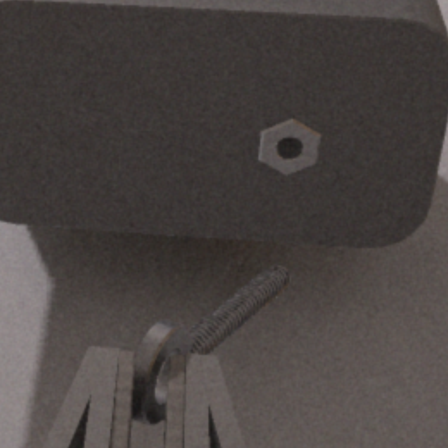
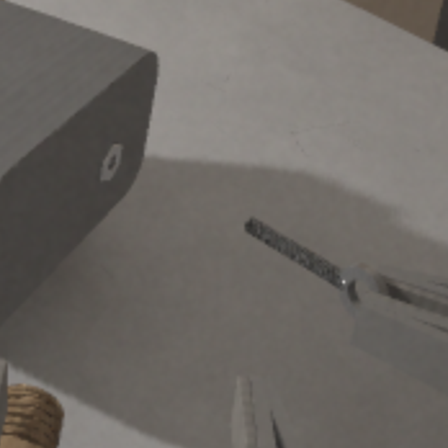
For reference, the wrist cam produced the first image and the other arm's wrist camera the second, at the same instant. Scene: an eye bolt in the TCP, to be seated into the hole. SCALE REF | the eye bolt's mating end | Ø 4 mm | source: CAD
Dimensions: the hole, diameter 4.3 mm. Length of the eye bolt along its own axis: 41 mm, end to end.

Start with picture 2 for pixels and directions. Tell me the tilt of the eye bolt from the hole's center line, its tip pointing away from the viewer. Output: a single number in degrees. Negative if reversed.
29.2

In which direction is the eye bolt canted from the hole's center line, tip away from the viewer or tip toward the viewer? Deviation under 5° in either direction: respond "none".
Away

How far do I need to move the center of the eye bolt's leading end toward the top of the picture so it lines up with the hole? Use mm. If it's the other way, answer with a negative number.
0.8

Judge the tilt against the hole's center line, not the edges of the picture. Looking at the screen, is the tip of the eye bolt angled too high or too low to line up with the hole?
Too high

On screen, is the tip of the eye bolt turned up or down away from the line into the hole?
up

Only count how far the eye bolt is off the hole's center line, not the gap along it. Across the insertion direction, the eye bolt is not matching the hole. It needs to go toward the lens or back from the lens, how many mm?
Back from the lens, 3.6 mm.

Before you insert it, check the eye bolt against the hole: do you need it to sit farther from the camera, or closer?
Farther
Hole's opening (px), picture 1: (289, 148)
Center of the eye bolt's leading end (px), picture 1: (278, 277)
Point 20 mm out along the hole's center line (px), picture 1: (295, 218)
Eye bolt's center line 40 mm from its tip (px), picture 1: (139, 390)
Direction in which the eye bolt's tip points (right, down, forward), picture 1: [0.56, -0.26, 0.79]
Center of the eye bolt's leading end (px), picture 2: (249, 224)
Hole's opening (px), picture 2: (112, 163)
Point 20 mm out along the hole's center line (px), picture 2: (187, 194)
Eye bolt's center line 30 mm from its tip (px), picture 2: (346, 282)
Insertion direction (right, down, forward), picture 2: [-0.85, -0.39, 0.37]
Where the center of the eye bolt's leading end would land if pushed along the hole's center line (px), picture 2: (106, 164)
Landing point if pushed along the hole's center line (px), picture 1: (269, 139)
